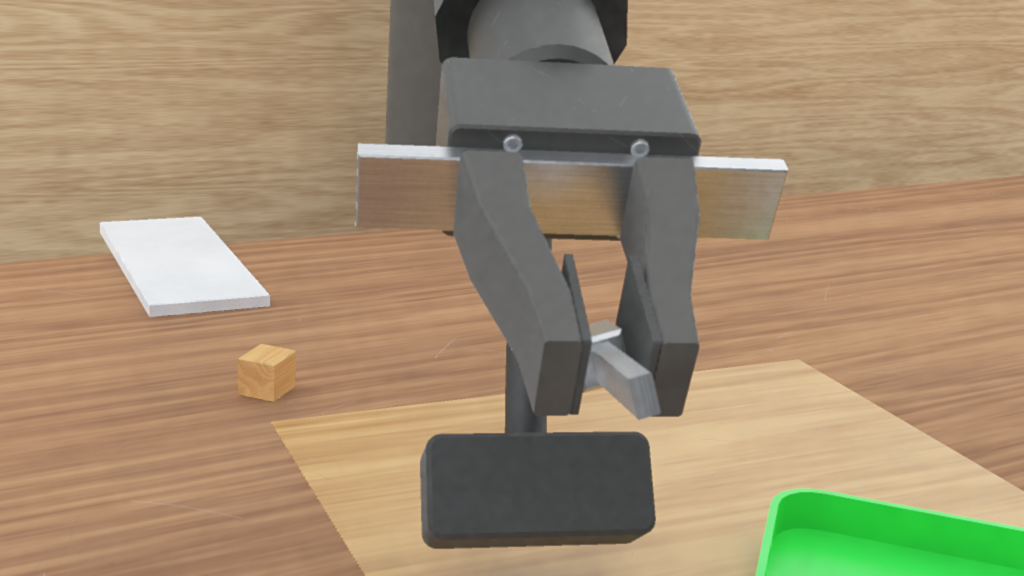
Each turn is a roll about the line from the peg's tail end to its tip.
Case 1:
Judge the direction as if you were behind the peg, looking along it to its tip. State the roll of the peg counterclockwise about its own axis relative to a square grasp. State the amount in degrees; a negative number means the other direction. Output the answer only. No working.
-16.4

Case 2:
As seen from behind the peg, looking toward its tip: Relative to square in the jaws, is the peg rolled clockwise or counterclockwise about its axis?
Clockwise

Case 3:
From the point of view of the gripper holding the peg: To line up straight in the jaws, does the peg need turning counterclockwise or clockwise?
Counterclockwise
